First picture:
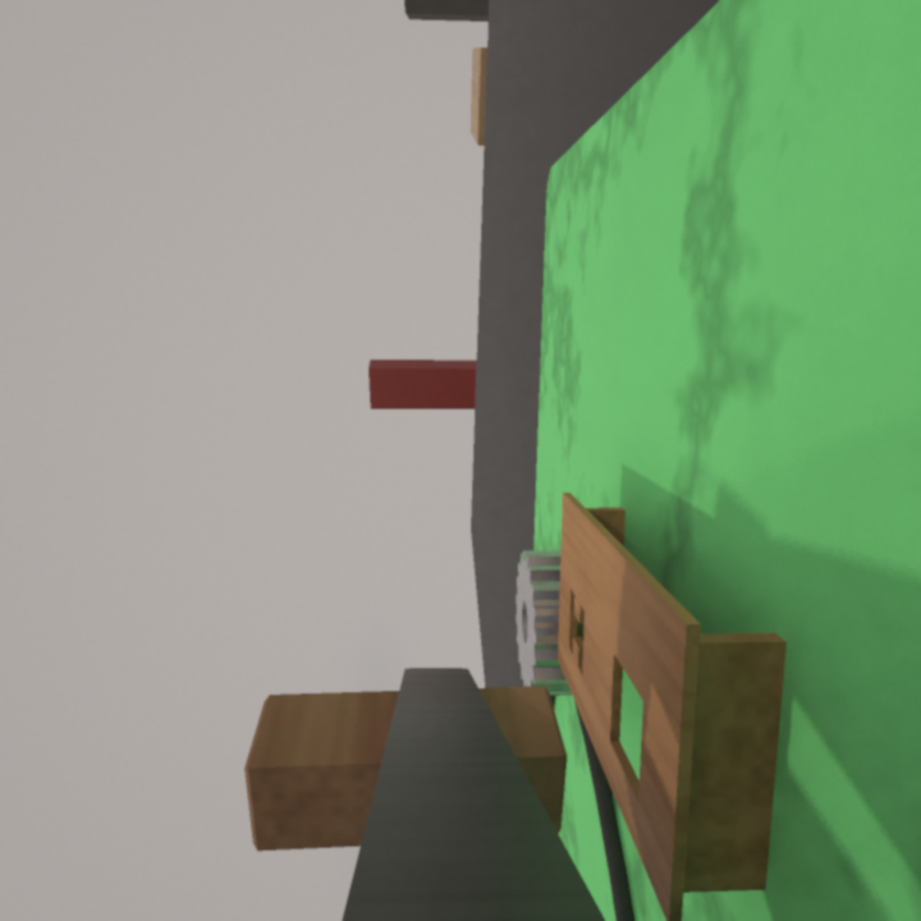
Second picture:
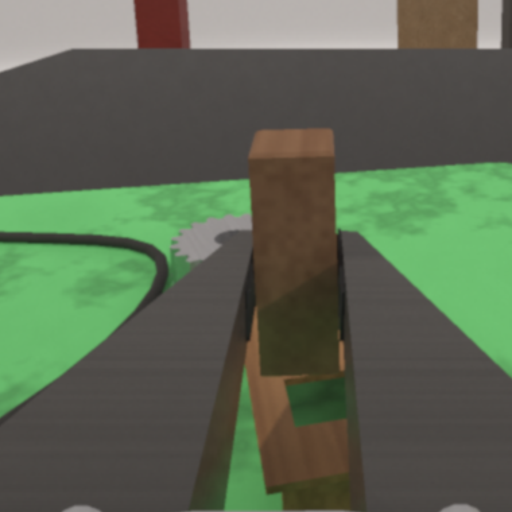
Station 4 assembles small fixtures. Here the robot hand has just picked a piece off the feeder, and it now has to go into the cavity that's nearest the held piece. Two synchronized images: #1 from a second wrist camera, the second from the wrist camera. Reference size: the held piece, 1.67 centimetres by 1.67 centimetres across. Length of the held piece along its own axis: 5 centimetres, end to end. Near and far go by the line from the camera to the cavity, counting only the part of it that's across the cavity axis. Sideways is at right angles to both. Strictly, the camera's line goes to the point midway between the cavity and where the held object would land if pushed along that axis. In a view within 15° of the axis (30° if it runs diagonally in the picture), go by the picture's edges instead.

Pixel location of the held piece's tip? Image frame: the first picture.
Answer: (555, 758)

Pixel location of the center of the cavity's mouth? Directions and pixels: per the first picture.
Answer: (625, 723)

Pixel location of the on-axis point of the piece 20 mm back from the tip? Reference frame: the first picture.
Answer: (437, 762)

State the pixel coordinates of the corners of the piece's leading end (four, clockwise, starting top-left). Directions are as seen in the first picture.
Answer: (549, 692), (567, 756), (561, 829), (544, 759)

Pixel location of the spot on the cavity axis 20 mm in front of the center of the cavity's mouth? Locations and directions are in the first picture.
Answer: (509, 725)

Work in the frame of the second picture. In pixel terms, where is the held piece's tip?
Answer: (301, 354)

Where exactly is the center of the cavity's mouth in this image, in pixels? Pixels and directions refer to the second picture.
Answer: (326, 396)

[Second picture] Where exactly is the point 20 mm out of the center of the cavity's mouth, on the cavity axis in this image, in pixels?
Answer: (324, 316)

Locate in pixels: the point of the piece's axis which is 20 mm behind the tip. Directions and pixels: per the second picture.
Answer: (297, 272)

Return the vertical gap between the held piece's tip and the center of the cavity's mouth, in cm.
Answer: 1.22

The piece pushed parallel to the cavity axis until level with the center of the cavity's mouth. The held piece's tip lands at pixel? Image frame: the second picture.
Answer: (303, 402)

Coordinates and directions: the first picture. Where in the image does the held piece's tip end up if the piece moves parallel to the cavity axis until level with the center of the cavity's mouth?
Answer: (625, 756)

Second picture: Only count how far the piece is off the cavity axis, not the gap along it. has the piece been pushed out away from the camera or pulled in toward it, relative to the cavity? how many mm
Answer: pulled in toward the camera, 1.9 mm

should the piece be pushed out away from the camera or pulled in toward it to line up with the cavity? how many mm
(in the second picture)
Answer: pushed out away from the camera, 1.9 mm

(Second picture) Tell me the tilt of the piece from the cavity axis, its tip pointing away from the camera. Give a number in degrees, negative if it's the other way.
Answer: 1

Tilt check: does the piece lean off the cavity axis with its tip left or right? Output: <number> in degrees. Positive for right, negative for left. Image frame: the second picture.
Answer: 0

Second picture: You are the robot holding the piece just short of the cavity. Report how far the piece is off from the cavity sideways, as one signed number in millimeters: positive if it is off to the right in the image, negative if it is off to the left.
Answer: -5.4 mm

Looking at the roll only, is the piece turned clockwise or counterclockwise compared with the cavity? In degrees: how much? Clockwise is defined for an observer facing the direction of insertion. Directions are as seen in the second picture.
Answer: 11 degrees clockwise

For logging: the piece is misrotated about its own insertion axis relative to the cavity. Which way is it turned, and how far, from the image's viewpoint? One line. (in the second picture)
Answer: clockwise 11 degrees
